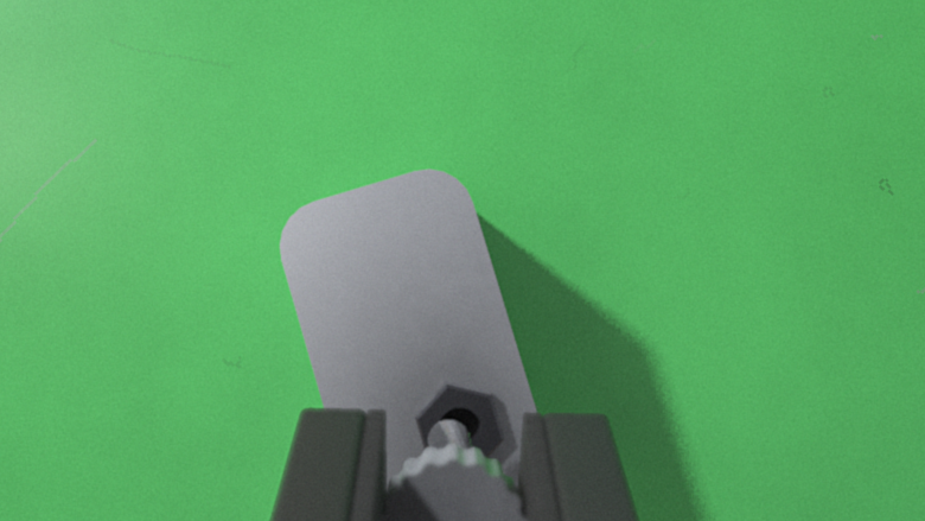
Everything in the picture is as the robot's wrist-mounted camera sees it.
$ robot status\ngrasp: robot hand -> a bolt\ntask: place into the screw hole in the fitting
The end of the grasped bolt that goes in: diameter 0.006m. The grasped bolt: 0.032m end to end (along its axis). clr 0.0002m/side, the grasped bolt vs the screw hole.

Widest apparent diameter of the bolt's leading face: 43 px
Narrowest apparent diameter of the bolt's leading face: 42 px
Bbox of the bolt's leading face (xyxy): [427, 419, 469, 461]
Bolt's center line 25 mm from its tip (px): (451, 508)
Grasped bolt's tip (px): (448, 440)
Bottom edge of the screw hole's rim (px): (459, 451)
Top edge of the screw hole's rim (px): (459, 407)
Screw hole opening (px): (459, 429)
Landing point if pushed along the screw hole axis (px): (448, 425)
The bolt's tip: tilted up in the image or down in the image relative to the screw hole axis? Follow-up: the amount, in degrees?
0°
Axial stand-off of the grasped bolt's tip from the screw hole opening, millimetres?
Unclear from nearly end-on: probably 1 to 14 mm. A side view would settle it.
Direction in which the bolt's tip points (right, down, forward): [0.00, 0.06, 1.00]
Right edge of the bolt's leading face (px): (469, 440)
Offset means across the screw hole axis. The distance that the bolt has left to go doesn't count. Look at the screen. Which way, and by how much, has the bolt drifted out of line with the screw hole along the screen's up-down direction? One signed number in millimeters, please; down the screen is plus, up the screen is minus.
-0.6 mm
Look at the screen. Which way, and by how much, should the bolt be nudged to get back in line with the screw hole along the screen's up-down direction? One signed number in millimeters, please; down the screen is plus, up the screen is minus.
+0.6 mm
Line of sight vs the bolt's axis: 15°
